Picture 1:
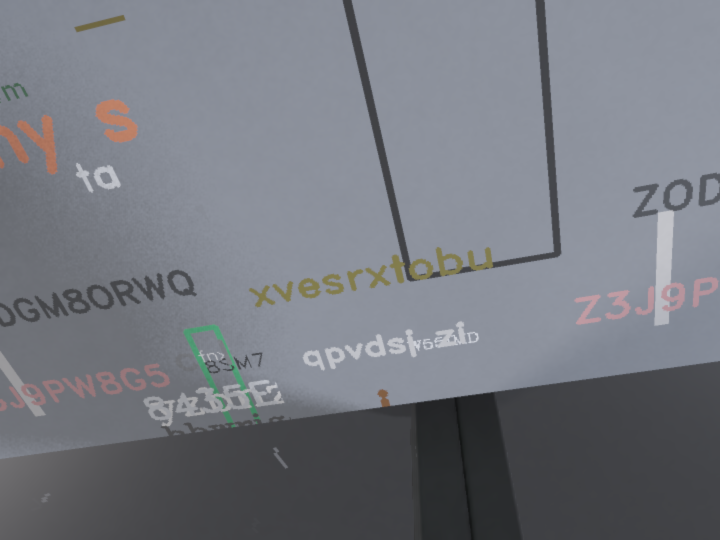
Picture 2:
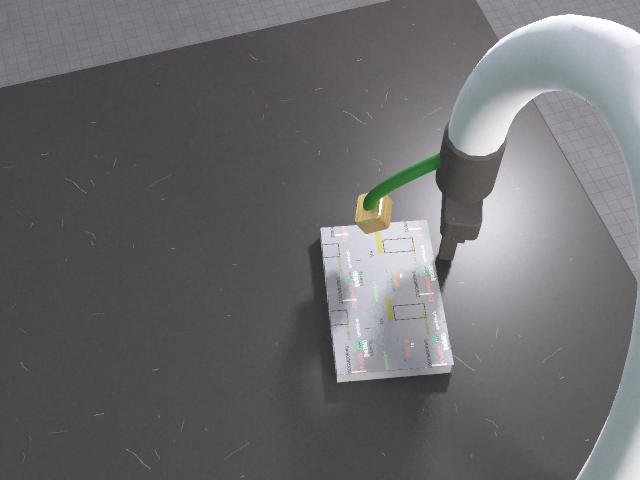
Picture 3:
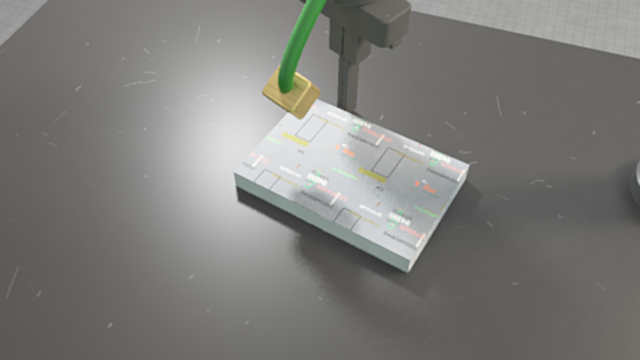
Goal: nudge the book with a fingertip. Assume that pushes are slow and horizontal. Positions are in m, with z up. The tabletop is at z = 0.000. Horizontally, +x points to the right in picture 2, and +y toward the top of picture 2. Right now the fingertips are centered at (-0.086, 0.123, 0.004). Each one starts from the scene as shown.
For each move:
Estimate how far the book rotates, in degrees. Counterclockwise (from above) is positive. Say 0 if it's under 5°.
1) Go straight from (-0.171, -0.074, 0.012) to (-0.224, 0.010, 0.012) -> -23
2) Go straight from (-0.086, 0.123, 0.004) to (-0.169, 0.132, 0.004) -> 32
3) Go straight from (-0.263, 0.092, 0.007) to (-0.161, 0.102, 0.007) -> -29
